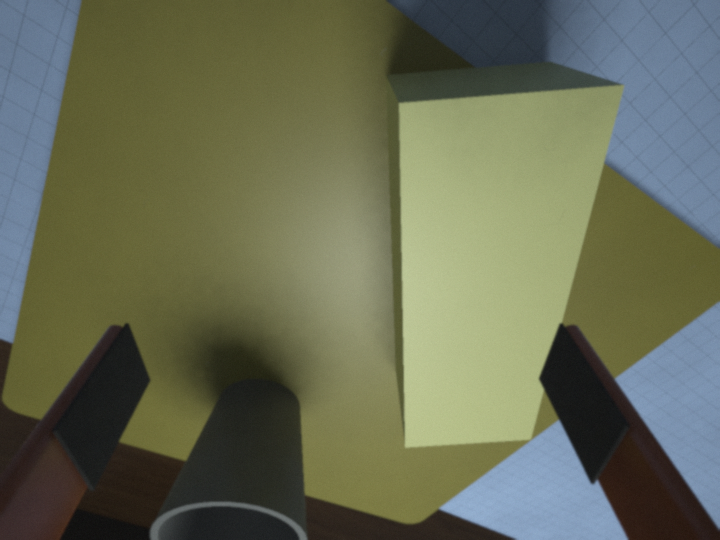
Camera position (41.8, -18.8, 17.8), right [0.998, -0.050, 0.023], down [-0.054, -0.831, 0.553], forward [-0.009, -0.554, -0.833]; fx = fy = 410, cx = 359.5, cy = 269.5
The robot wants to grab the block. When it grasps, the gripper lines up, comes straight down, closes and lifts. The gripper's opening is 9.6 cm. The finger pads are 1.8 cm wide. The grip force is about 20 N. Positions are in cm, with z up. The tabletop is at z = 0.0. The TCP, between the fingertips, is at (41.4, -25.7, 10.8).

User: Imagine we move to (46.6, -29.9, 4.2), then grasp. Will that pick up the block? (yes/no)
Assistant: yes
